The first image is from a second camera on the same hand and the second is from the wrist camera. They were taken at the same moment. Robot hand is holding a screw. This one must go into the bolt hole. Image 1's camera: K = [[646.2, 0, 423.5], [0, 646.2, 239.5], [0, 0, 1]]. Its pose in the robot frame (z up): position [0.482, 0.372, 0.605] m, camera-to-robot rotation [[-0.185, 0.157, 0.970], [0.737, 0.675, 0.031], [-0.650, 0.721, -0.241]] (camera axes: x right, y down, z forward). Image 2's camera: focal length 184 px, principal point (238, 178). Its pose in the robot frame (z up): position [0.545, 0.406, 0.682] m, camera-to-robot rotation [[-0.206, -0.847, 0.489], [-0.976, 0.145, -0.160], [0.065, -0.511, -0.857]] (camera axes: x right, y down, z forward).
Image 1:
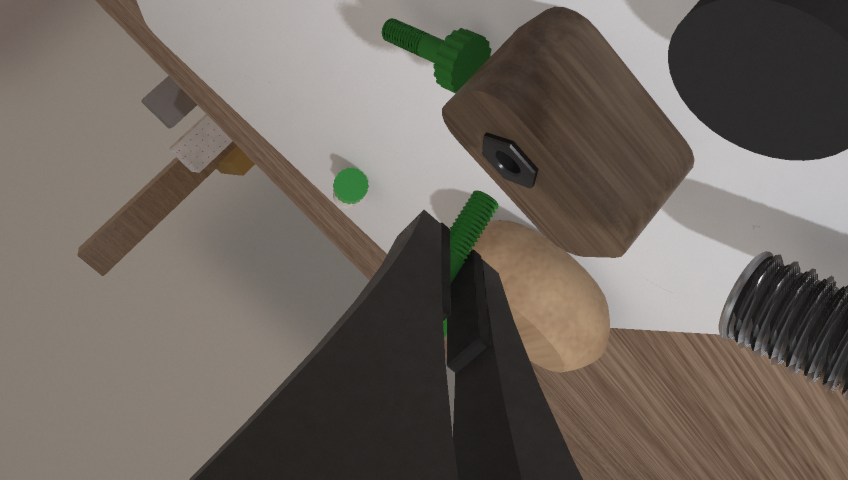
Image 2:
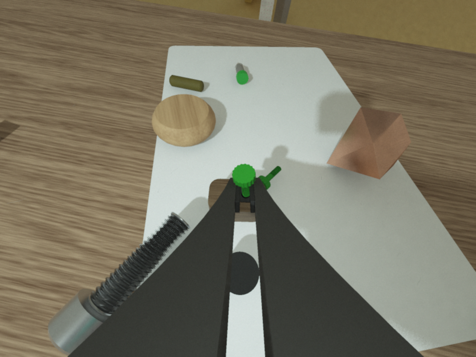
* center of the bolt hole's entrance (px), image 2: (245, 194)
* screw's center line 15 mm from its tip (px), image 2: (245, 183)
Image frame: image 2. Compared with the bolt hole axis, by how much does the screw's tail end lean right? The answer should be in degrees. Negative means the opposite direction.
-9.2
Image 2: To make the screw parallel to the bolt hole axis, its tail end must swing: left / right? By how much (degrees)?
9.2 deg right
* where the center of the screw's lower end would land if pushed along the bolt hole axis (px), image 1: (518, 162)
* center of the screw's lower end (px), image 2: (246, 193)
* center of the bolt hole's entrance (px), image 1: (506, 163)
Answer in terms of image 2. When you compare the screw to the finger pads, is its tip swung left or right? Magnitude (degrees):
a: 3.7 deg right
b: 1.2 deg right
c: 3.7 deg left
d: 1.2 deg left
a
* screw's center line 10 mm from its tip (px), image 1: (459, 241)
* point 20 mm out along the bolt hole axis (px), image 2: (248, 181)
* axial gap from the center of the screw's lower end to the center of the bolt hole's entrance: 10.1 mm
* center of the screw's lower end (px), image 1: (486, 198)
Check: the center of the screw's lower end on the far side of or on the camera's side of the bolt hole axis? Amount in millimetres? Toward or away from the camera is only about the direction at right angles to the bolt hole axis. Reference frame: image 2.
4.4 mm to the camera's side
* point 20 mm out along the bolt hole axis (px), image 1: (443, 234)
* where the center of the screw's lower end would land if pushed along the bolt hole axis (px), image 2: (245, 199)
